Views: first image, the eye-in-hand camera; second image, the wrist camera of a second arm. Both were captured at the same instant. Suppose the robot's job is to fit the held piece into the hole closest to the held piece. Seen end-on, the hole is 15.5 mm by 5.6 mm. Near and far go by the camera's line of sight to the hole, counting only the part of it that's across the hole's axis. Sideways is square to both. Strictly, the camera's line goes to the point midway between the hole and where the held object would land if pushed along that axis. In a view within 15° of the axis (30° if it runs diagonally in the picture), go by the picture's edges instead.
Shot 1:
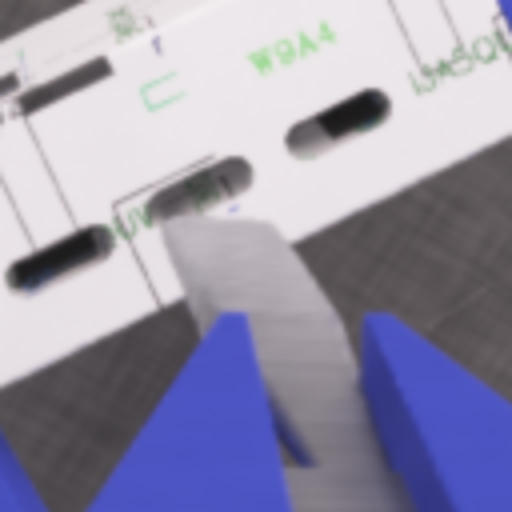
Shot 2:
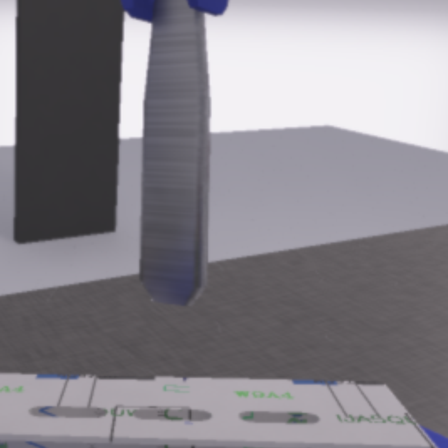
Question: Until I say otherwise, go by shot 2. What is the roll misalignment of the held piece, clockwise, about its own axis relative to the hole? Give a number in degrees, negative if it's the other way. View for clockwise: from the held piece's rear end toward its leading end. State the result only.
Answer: 29
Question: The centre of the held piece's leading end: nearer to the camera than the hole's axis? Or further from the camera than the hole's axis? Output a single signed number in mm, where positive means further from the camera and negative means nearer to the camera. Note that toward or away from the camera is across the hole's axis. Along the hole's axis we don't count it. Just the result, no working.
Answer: 2.0
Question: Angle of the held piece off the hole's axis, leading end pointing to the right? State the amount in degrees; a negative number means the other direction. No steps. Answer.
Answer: -1
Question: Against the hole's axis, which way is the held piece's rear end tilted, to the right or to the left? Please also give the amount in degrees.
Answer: 1° right
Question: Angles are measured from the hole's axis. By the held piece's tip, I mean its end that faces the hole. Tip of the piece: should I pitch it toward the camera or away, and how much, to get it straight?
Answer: Away, 3°
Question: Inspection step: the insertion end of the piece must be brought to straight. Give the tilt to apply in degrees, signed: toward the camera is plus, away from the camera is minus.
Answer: -3°
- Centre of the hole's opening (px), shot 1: [200, 192]
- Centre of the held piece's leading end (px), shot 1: [216, 228]
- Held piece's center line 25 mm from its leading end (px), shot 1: [248, 286]
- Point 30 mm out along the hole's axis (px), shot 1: [233, 264]
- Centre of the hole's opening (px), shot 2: [171, 414]
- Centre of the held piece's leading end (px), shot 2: [172, 302]
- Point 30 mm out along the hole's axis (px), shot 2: [172, 263]
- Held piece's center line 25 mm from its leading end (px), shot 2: [174, 175]
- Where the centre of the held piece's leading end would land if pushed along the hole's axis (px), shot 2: [172, 410]
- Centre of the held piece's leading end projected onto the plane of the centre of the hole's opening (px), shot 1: [194, 178]
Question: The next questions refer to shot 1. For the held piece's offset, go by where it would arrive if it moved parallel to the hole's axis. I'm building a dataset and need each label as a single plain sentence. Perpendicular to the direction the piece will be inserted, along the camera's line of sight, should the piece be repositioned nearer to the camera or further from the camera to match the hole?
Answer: It should be repositioned further from the camera.
